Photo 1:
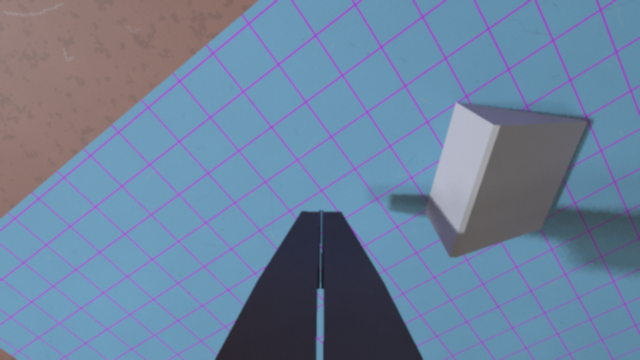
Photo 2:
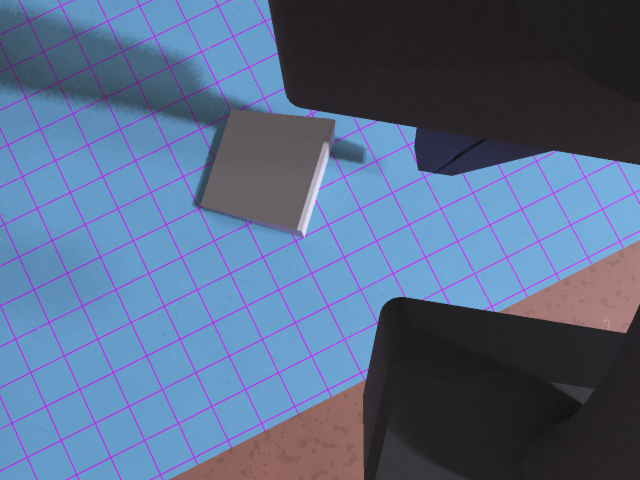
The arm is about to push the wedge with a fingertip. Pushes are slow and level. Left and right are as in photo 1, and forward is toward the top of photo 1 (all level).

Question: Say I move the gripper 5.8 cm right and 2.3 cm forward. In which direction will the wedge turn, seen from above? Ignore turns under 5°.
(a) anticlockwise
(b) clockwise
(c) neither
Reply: b

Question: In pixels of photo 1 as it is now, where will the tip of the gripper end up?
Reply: (495, 159)

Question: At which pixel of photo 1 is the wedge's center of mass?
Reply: (495, 177)

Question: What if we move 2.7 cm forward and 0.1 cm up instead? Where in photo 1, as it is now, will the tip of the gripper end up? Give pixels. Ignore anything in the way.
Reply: (321, 148)

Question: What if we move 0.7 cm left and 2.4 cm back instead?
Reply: (304, 274)

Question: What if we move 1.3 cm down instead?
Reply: (321, 203)
